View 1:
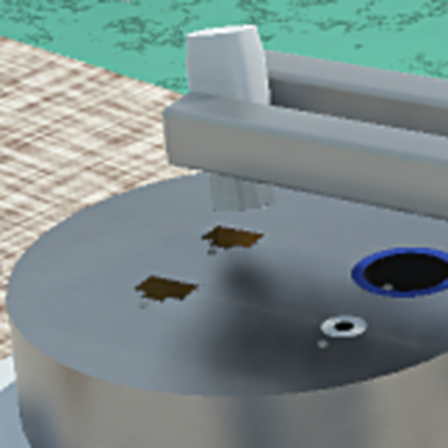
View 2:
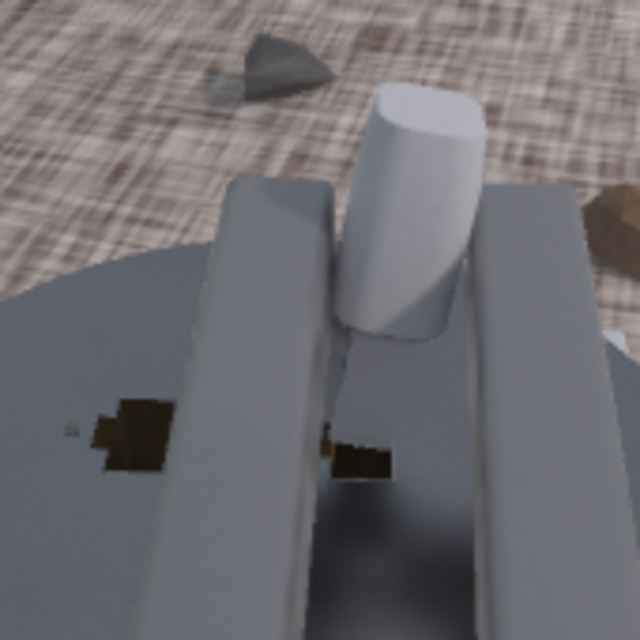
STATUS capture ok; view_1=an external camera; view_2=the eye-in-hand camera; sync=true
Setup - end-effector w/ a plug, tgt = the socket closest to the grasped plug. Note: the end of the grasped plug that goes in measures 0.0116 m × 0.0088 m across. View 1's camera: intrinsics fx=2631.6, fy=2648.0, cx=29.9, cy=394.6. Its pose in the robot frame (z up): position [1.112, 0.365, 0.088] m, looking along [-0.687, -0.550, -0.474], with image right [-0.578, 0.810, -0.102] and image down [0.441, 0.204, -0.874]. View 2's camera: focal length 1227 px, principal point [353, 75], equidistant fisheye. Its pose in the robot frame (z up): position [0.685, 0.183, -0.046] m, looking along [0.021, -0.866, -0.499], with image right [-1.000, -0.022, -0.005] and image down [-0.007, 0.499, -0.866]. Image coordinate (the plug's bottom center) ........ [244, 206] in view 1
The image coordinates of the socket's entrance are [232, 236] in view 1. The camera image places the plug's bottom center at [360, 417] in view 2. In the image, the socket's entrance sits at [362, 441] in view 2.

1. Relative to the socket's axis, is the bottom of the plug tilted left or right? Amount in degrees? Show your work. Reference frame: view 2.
Bottom at [360, 417]
30 mm back along its center line: [416, 174]
If it were straight, that would be at [360, 199]
The difference has a component of 58.2 px right
At about 10.16 px/mm, that's 58.2 / 10.16 = 5.7 mm
Its top leans asin(5.7 / 30) = 11° that way, so its bottom points left
Final answer: Left, 11°

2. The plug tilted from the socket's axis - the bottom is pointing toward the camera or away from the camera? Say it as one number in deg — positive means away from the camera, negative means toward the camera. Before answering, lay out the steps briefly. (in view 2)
If it were straight, the plug would be seen about 44° from end-on
It's seen about 56° from end-on
Its top leans 56 - 44 = 12° away from the camera, so its bottom points toward the camera
Final answer: -12

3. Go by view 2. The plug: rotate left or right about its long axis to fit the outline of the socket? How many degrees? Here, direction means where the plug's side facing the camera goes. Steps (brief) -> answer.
Across its bottom, its midline runs from [321, 410] to [399, 423]
Matched to the socket, that would run from [321, 411] to [399, 423]
So it's rolled about 1° left
Final answer: Right, 1°

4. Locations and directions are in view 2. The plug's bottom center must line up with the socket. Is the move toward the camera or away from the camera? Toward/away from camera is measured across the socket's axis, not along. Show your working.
View 2: bottom at [360, 417], socket at [362, 441]
View 1: bottom at [244, 206], socket at [232, 236]
Let g be the gap along the axis, d the offset away from view 2's camera, and s the offset to the right in view 2
s ≈ -0.2 mm
In view 2 it looks 2.7 mm out along the axis: 0.68 g + 0.73 d = 2.7
In view 1 it looks 2.9 mm across the axis (right is positive): -0.84 d + 0.54 s = 2.9
Solving: g = 7.8 mm, d = -3.6 mm
Final answer: Away

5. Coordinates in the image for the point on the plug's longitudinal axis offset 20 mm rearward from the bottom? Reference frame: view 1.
[232, 112]

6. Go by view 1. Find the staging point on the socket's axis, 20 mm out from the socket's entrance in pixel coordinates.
[226, 150]

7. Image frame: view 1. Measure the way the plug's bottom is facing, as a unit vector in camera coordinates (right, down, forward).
[0.15, 0.96, 0.22]

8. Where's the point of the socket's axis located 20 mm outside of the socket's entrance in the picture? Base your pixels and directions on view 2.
[362, 314]

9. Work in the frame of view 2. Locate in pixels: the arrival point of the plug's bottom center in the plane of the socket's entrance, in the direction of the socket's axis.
[360, 463]

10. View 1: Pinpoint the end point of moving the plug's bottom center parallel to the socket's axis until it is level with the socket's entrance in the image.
[246, 239]
